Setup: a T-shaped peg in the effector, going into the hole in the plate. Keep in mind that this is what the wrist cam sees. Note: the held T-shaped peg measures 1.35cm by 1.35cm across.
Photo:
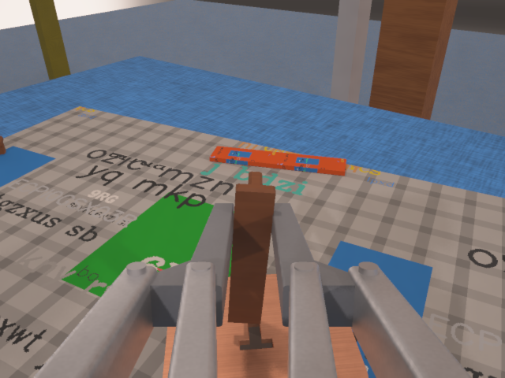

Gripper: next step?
Tilt the T-shaped peg's back end 4° left, pivoting on its leading end. Twist it 5° counterclockwise, as seen from its back end. Shift the T-shaped peg 4.5 mm right and 4.4 mm to the near side. Then push it straight in.
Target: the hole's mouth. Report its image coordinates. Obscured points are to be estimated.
(255, 334)
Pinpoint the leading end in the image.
(244, 312)
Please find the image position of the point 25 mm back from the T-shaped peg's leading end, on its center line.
(248, 267)
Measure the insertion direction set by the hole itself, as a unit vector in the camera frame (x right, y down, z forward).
[0.00, 0.85, 0.53]
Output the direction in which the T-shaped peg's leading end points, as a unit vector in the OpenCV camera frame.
[-0.07, 0.85, 0.52]
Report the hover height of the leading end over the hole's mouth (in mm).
9.2 mm
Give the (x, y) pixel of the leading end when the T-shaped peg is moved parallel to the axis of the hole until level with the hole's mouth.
(244, 326)
